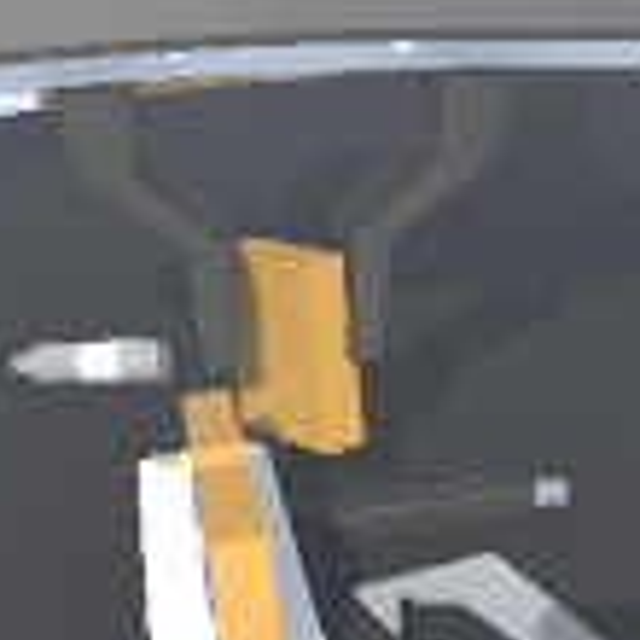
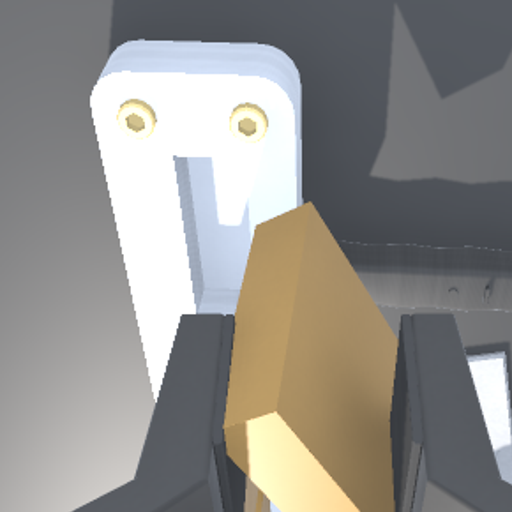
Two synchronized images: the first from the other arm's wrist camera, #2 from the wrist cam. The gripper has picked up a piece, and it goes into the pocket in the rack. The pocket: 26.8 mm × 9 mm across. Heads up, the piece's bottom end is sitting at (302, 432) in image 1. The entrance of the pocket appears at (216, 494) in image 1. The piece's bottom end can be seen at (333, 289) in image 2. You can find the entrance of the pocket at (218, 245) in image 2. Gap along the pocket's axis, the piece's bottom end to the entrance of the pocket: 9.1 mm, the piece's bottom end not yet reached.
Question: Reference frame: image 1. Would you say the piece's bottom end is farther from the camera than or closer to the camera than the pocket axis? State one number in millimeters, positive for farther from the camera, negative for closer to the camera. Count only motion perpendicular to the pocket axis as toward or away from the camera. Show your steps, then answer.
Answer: Image 1: leading end at (302, 432), pocket at (216, 494)
Image 2: leading end at (333, 289), pocket at (218, 245)
Let g be the gap along the axis, d the offset away from image 1's camera, and s the offset to the right in image 1
s ≈ 16.2 mm
In image 1 it looks 8.8 mm out along the axis: 0.93 g + 0.38 d - 0.01 s = 8.8
In image 2 it looks 1.5 mm out along the axis: 0.61 g - 0.77 d - 0.18 s = 1.5
Solving: g = 9.1 mm, d = 1.4 mm
So: 1.4
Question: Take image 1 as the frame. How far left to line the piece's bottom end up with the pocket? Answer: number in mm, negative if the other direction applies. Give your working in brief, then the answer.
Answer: Leading end at (302, 432), pocket at (216, 494)
Gap along the axis ≈ 9.1 mm
Pushed straight in, it lands at (307, 480)
Its miss has a component of 91.7 px right
Scale that way ≈ 5.66 px/mm
Offset = 91.7 / 5.66 = 16.2 mm
So: 16.2
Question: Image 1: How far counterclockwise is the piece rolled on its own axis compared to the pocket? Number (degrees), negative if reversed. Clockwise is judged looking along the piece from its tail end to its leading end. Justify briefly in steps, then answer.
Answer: Across its leading end, its midline runs from (284, 439) to (319, 426)
Matched to the pocket, that would run from (280, 436) to (323, 429)
So it's rolled about 29° counterclockwise
So: 29
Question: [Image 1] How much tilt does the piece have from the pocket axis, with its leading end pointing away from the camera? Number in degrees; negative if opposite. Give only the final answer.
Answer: 0
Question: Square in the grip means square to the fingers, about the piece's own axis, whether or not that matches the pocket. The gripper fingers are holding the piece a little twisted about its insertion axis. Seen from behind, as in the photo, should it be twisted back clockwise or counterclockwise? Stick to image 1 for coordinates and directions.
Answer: Clockwise
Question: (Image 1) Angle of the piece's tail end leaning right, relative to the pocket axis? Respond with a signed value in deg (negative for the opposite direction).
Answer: -1
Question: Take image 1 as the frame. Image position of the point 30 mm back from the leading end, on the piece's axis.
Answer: (281, 267)
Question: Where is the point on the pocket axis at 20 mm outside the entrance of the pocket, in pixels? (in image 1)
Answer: (202, 388)
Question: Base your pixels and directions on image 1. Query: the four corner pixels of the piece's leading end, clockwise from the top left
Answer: (243, 424), (278, 411), (364, 441), (328, 455)
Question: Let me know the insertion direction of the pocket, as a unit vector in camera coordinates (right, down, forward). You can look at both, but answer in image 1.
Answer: [0.08, 0.86, 0.51]
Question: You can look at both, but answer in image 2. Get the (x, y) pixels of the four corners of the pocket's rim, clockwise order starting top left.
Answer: (172, 155), (244, 158), (256, 321), (196, 318)
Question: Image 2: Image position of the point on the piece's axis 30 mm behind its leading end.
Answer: (312, 475)
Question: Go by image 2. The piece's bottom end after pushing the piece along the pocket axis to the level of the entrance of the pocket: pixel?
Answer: (337, 246)
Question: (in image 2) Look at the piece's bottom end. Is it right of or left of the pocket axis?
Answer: right
